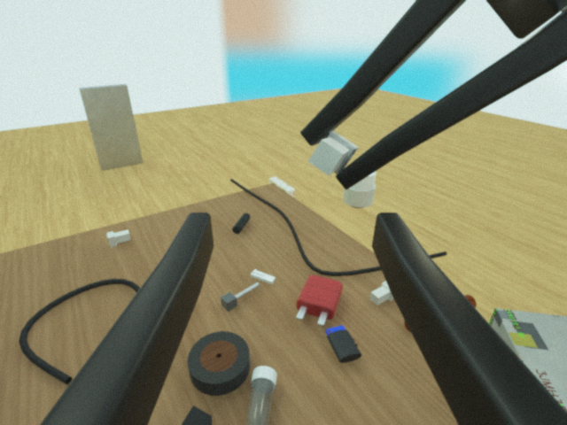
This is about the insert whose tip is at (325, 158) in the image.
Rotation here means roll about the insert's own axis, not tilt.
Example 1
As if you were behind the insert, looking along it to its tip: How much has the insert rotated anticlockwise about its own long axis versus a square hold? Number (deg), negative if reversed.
-17

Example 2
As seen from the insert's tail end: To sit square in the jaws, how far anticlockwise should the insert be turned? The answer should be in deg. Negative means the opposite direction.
+17

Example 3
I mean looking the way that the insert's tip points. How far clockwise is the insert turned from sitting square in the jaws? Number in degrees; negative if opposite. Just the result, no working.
+17

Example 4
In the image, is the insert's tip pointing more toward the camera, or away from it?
Toward
